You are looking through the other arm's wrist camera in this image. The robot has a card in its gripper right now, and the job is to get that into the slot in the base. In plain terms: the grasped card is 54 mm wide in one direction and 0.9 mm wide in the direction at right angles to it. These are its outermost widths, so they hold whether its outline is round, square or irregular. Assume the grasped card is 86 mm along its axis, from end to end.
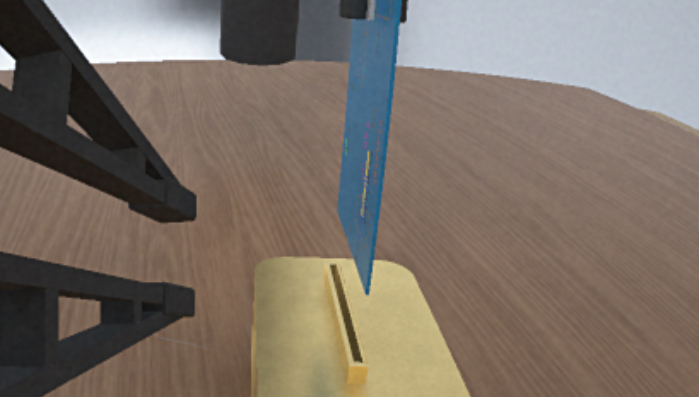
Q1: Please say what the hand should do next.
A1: It's lined up and straight, so push it straight in.
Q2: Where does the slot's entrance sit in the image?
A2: (344, 307)
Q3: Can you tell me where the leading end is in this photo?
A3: (350, 247)
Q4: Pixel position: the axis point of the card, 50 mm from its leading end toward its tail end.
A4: (368, 65)
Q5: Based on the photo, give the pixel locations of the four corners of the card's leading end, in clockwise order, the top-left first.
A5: (337, 213), (340, 213), (368, 292), (364, 292)
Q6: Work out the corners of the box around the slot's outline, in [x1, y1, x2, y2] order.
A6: [329, 264, 363, 362]
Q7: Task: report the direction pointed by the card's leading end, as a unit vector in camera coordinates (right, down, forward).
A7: [-0.03, 0.85, 0.53]
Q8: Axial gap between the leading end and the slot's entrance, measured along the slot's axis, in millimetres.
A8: 18.7 mm
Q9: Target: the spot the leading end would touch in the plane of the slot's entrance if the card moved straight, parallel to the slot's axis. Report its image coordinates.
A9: (344, 307)
